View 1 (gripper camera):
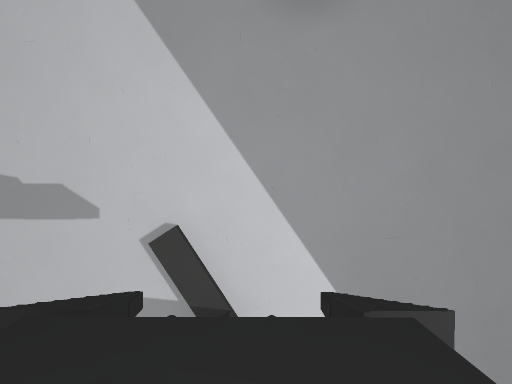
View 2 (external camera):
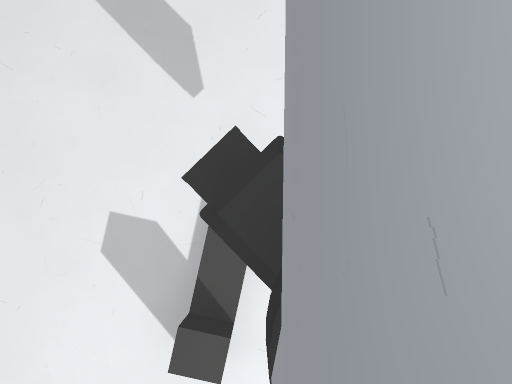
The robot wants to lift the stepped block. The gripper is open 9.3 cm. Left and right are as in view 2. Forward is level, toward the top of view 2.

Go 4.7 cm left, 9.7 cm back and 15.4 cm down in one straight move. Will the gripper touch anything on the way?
Yes.
